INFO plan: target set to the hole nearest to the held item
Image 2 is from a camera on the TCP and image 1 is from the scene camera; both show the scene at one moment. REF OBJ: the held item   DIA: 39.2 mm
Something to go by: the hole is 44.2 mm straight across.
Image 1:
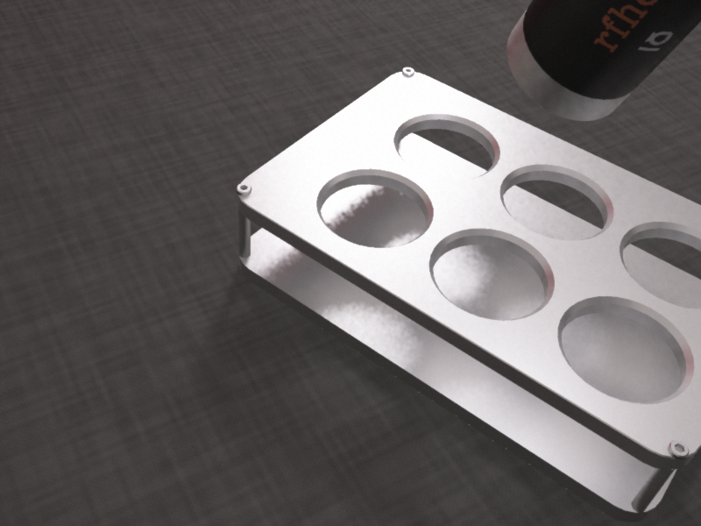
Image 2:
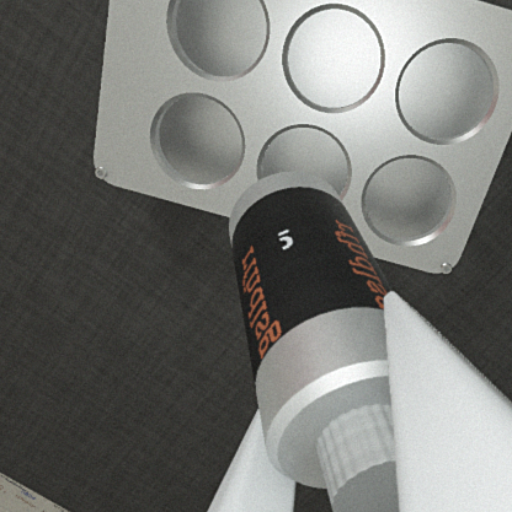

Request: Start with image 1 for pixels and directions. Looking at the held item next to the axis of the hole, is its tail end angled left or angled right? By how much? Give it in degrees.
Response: Right, 17°

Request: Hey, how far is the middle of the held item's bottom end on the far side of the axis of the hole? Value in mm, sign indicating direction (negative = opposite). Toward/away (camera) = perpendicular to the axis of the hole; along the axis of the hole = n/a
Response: 3.0

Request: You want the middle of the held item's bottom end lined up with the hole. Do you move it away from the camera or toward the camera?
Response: Toward

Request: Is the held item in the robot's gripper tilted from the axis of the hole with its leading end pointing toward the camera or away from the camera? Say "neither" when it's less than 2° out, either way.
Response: Away

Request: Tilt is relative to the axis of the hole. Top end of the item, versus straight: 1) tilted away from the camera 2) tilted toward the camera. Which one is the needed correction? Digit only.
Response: 1
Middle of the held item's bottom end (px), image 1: [562, 70]
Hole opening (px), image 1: [491, 271]
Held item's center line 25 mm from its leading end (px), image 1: [607, 15]
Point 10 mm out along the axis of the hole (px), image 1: [497, 253]
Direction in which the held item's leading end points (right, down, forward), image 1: [-0.26, 0.41, 0.87]
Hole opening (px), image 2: [303, 172]
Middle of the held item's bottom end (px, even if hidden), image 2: [287, 221]
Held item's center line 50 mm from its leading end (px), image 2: [321, 319]
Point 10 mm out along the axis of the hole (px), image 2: [302, 177]
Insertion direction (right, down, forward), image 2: [0.06, -0.36, 0.93]
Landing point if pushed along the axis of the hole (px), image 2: [309, 166]
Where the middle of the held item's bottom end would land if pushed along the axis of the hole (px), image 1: [500, 268]

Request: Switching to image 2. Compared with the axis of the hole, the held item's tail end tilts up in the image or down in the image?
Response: Down

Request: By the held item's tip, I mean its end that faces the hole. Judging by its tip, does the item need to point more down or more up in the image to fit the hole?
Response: down

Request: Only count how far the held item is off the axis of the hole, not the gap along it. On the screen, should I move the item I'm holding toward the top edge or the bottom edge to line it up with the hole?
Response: bottom

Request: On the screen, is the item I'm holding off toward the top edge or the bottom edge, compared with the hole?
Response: top
